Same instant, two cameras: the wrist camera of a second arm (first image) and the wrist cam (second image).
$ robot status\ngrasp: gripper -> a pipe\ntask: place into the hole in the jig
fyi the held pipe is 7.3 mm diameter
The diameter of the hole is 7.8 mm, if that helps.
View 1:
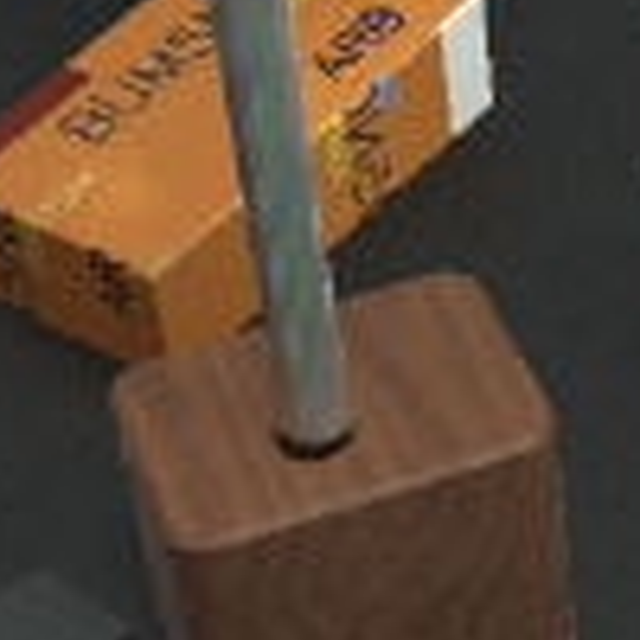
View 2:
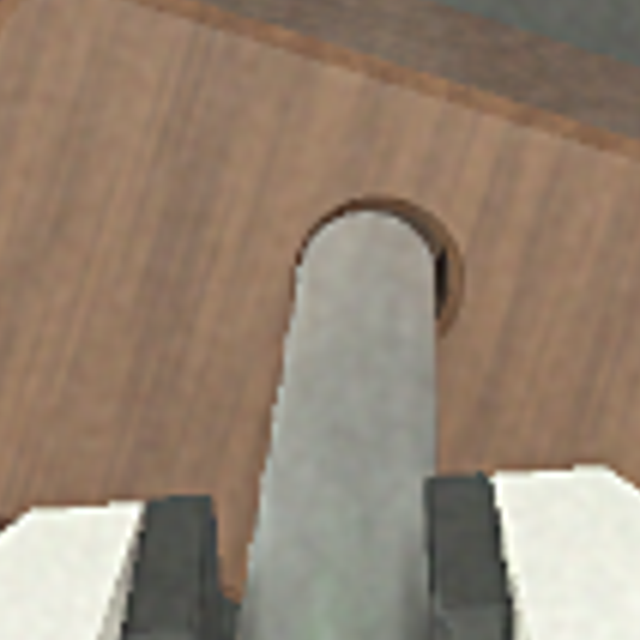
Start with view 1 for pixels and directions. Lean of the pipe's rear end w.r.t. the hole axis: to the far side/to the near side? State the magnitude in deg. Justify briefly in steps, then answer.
If it were straight, the pipe would be seen about 47° from end-on
It's seen about 48° from end-on
Its rear end leans 48 - 47 = 1° to the far side, so its tip points to the near side
Final answer: far side, 1°
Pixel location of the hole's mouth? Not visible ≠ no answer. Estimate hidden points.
[311, 431]
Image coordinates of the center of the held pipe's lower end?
[316, 419]
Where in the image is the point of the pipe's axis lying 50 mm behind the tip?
[249, 13]
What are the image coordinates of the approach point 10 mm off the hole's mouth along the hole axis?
[298, 360]
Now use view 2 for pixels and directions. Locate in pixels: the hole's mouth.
[379, 281]
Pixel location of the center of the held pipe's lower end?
[367, 279]
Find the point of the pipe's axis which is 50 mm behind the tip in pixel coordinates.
[349, 495]
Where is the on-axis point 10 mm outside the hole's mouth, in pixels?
[380, 314]
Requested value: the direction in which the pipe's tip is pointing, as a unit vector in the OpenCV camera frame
[-0.03, -0.13, 0.99]
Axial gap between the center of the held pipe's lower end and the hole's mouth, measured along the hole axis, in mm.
1.6 mm
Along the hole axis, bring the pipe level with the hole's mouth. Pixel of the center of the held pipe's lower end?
[367, 274]
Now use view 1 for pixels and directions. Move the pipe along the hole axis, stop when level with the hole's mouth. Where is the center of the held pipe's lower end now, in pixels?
[318, 430]
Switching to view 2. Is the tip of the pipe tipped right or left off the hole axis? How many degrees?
right, 1°
